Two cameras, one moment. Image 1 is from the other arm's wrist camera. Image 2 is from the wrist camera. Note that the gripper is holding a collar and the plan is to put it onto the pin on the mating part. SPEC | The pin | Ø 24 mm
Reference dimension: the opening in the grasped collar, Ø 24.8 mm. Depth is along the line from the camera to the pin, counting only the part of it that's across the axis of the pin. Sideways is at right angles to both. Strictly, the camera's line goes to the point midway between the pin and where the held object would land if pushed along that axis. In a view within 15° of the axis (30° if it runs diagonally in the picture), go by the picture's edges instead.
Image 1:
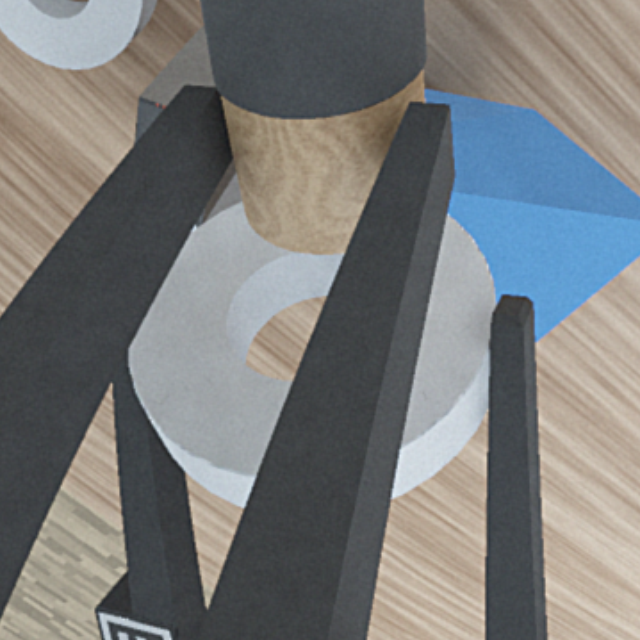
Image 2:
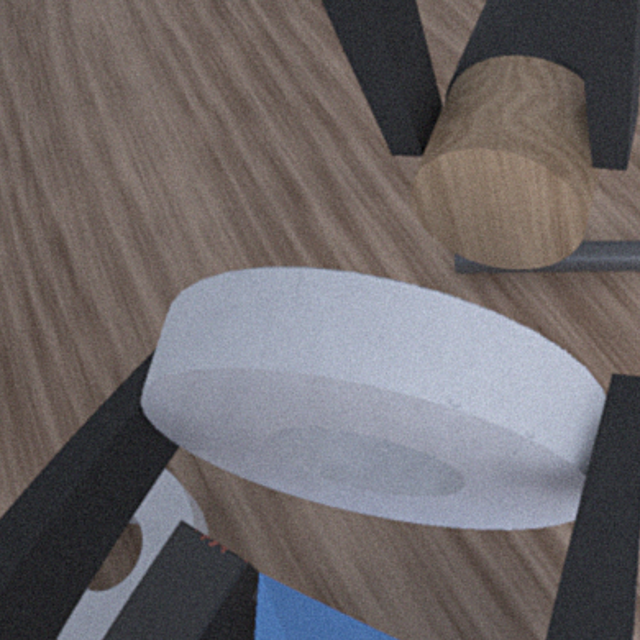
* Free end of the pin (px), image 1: (337, 193)
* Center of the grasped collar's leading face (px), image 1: (306, 312)
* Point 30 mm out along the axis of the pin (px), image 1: (363, 359)
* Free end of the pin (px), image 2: (497, 213)
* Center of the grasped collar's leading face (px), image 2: (384, 380)
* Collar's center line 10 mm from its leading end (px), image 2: (366, 456)
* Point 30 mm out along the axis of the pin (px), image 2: (439, 407)
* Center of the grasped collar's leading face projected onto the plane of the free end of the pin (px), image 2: (436, 225)
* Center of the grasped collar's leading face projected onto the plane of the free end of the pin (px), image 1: (280, 171)

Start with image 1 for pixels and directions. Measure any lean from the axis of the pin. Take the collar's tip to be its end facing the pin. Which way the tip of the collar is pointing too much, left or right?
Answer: It points too much to the left.

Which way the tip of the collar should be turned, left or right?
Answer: It should be turned to the right.

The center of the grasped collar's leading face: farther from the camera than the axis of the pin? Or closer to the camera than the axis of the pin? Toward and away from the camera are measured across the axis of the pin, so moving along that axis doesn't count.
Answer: Farther

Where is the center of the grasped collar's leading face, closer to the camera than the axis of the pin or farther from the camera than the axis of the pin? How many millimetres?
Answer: 7.0 mm farther

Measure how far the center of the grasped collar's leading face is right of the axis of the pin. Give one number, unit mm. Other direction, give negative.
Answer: -6.9

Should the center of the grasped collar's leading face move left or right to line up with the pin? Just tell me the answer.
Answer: Right

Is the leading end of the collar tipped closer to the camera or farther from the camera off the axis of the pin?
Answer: Closer
